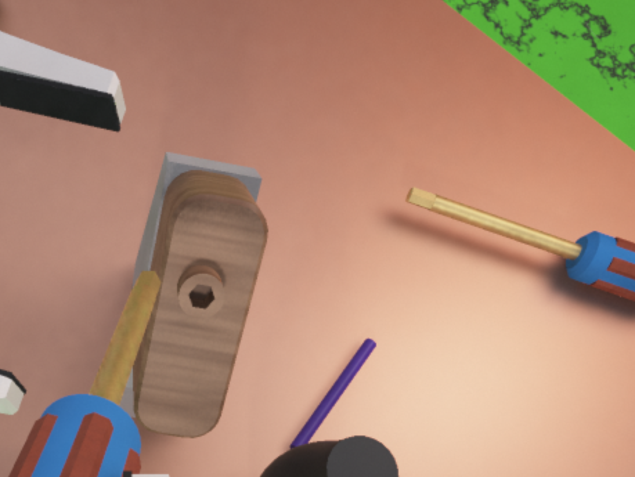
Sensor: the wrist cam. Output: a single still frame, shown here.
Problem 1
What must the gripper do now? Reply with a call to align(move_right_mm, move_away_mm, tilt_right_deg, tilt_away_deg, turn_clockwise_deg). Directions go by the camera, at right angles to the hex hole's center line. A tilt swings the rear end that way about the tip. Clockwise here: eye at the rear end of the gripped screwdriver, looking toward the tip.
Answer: align(12.8, 9.7, 11, -3, 10)
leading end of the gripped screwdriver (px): (148, 280)
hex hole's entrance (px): (201, 296)
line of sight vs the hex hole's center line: 19 degrees
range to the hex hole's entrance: 23.2 cm
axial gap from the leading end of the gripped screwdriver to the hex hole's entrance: 8.4 mm
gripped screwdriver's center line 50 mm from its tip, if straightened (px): (155, 355)
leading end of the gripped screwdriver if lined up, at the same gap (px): (204, 307)
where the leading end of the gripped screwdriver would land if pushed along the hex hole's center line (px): (147, 271)
